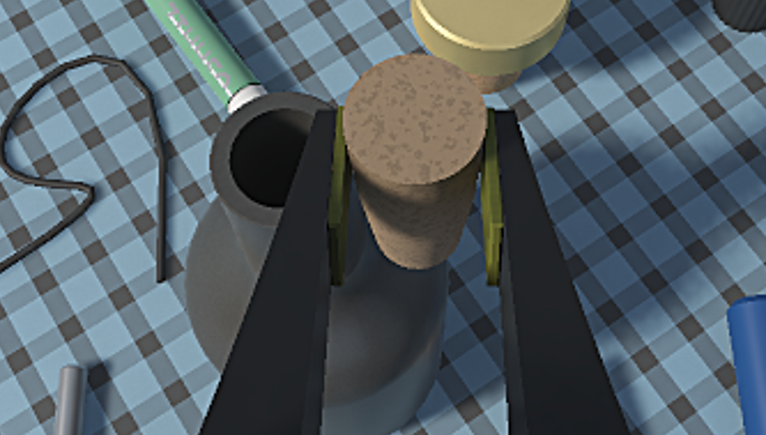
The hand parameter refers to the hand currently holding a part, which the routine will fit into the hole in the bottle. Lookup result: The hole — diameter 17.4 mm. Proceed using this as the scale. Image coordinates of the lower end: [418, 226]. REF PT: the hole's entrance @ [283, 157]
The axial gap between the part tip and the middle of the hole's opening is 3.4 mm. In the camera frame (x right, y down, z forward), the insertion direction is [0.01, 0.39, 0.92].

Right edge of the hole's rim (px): [336, 149]
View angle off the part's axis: 20°
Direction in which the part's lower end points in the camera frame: [0.02, 0.42, 0.91]
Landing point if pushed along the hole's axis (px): [418, 233]
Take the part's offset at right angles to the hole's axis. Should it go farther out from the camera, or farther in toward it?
Farther out from the camera, 16 mm.
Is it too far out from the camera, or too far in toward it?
Too far in toward the camera, 16 mm.
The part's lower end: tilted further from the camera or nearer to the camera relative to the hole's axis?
Nearer
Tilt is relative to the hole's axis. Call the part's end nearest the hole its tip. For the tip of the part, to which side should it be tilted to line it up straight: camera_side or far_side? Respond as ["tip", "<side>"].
["tip", "far_side"]
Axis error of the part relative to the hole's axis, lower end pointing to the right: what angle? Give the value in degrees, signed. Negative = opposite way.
+1
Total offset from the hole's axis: 25 mm
